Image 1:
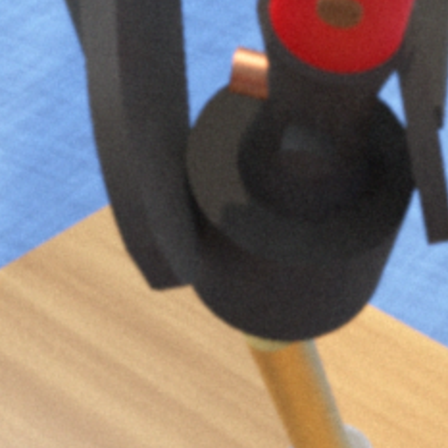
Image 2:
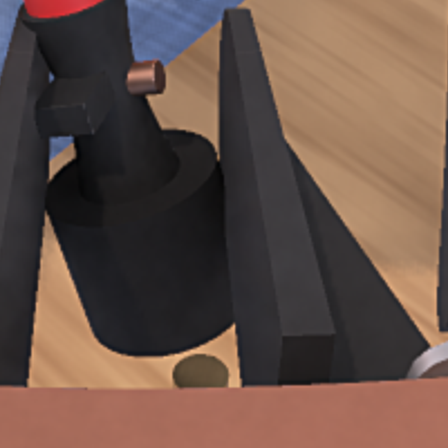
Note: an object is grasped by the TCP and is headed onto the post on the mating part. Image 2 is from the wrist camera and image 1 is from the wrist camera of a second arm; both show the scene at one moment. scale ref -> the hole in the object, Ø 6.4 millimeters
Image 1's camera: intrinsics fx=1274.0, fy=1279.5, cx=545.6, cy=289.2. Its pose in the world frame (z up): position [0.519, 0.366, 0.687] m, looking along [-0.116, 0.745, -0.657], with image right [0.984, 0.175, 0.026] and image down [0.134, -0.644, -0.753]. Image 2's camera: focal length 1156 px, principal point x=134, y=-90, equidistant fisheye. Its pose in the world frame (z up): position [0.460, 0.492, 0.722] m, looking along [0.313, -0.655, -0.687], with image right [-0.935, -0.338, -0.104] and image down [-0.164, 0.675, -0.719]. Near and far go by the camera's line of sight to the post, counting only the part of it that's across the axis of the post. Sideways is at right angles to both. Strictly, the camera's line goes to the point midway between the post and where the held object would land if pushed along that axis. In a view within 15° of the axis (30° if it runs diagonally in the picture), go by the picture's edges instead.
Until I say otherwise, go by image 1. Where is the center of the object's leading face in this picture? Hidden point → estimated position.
x=284, y=250
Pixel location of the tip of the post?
x=273, y=322
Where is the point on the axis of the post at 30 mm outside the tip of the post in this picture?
x=191, y=115
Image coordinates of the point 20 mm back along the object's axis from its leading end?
x=311, y=131
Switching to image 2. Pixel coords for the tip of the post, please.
x=200, y=374
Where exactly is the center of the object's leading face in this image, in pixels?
x=172, y=304
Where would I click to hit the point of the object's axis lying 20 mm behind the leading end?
x=116, y=135
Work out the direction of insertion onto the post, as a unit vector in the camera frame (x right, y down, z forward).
[0.01, 0.90, 0.44]
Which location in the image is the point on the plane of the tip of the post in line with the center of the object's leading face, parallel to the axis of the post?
x=171, y=375
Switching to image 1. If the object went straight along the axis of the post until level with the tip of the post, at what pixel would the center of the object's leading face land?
x=307, y=315
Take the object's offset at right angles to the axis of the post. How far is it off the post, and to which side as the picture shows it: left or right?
3.1 mm to the right
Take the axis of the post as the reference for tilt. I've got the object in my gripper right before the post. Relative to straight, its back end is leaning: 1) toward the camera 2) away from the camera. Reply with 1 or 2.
1
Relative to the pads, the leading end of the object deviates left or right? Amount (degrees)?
16° left
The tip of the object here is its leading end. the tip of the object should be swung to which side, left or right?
right
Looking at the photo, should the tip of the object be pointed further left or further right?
It should be pointed further right.
